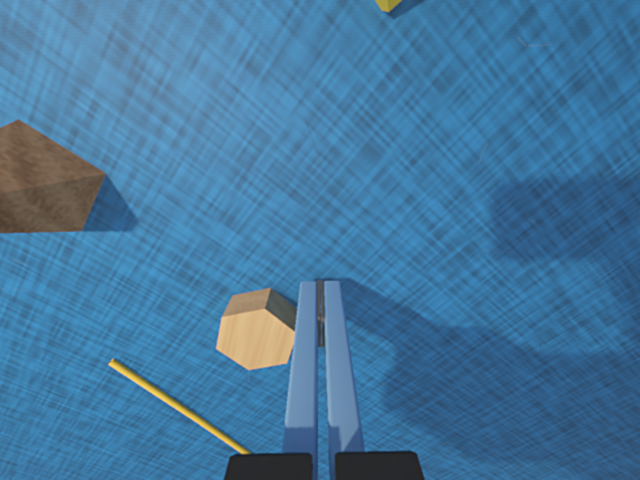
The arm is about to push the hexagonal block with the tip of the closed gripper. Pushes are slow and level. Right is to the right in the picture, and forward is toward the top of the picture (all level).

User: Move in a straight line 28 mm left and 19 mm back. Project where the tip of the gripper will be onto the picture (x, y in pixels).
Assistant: [271, 321]

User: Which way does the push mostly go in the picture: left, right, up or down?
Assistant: left

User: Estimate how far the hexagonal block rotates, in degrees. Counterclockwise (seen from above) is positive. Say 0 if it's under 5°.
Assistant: 0
